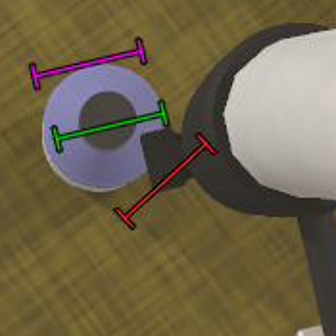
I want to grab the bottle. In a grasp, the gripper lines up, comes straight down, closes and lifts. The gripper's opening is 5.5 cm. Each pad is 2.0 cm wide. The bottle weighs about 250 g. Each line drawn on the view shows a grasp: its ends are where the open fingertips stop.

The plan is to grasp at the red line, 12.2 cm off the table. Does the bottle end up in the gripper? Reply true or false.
false
